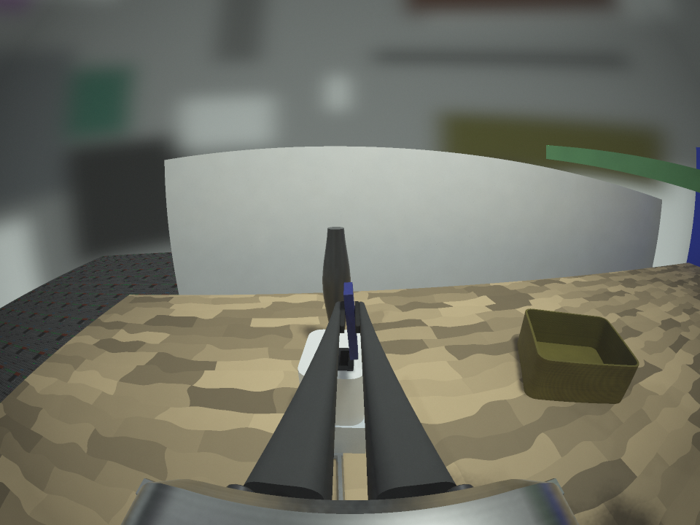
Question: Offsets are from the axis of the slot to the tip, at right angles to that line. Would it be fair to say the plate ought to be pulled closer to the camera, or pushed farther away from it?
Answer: pushed

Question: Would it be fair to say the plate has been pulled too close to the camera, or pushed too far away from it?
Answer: pulled

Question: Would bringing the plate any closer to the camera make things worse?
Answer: Yes

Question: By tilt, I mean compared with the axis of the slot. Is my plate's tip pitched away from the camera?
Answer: Yes.

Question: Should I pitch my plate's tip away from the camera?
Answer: No.

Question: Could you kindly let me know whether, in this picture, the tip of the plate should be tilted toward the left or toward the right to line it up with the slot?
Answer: The tip should be tilted toward the left.

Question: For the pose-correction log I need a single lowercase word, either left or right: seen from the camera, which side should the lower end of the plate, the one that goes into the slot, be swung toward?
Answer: left

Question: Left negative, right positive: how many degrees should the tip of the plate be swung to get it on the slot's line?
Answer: -5°

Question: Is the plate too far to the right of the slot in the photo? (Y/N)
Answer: Y

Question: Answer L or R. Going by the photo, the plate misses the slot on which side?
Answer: R

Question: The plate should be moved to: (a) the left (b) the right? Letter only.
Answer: a
